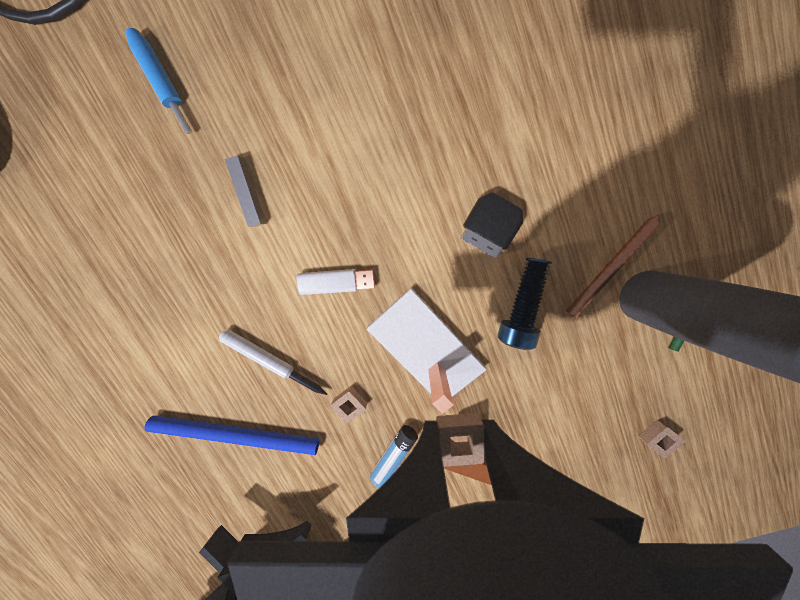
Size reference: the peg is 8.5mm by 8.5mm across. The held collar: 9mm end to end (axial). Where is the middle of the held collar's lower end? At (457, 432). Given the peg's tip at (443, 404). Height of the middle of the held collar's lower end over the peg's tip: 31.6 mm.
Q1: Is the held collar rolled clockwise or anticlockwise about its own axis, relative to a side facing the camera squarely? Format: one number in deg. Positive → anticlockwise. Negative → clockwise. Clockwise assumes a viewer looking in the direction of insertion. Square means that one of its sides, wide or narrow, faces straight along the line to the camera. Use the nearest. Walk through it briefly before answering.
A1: Across its leading end, its midline runs from (436, 434) to (477, 431)
Square to the camera, that would run from (437, 439) to (477, 425)
So it's rolled about 17° clockwise
Final answer: -17
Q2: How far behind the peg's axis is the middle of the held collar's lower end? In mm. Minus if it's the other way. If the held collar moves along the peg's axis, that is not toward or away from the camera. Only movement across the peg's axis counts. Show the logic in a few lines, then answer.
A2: Leading end at (457, 432), peg at (443, 404)
Gap along the axis ≈ 31.6 mm
Pushed straight on, it lands at (448, 394)
Its miss has a component of 8.8 px toward the viewer
Scale that way ≈ 1.6 px/mm
Offset = 8.8 / 1.6 = 5.5 mm
Final answer: -5.5
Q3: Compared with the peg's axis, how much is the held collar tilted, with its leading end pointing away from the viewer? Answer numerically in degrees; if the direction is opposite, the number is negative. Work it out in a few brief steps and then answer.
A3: Leading end at (457, 432)
10 mm back along its center line: (462, 448)
If it were straight, that would be at (460, 449)
The difference has a component of 0.2 px toward the viewer
At about 2.05 px/mm, that's 0.2 / 2.05 = 0.1 mm
Its rear end leans asin(0.1 / 10) = 1° that way, so its leading end points away from the viewer
Final answer: 1
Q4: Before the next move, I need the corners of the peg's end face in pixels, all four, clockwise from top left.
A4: (432, 403), (443, 394), (453, 405), (442, 413)
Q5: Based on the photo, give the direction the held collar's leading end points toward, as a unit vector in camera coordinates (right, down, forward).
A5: [-0.05, -0.21, 0.98]
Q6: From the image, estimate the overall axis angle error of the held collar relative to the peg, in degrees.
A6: 5
